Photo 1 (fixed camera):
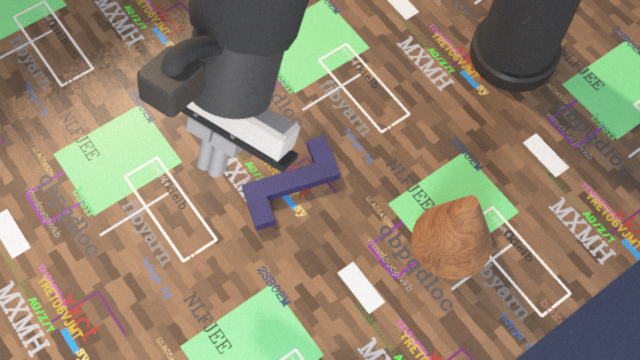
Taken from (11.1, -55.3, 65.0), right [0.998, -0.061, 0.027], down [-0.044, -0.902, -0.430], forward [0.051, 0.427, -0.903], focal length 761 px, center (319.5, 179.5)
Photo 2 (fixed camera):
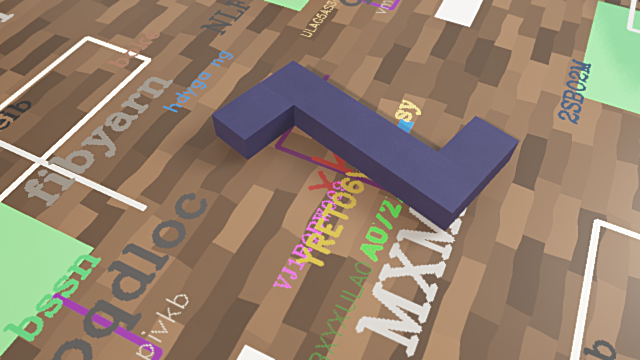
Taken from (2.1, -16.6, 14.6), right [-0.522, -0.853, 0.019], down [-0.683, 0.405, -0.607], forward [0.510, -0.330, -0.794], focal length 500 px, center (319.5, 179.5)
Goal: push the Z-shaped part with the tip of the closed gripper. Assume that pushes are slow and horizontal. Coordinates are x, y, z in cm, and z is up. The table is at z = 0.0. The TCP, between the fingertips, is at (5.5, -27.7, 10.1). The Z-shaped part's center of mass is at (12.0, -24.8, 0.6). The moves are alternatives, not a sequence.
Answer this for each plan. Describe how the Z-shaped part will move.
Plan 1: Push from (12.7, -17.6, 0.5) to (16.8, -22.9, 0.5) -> It slides, and turns clockwise by about 30° (seen from above).
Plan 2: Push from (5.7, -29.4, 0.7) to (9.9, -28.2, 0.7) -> It slides, and turns counterclockwise by about 15° (seen from above).
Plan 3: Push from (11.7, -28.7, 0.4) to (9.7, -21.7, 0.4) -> It slides, and turns clockwise by about 55° (seen from above).
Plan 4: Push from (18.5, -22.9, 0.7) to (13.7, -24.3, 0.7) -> It slides along with almost no turn.
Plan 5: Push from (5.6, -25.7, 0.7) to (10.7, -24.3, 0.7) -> It slides, and turns clockwise by about 10° (seen from above).
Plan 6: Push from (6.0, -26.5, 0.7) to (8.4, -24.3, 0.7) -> It slides, and turns clockwise by about 15° (seen from above).
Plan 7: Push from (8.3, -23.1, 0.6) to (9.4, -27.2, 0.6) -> It slides, and turns counterclockwise by about 30° (seen from above).
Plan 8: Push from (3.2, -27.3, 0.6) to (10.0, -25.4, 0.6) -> It slides along with almost no turn.
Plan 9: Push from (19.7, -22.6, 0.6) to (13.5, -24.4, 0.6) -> It slides along with almost no turn.
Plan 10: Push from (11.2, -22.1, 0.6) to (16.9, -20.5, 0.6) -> It slides, and turns clockwise by about 25° (seen from above).
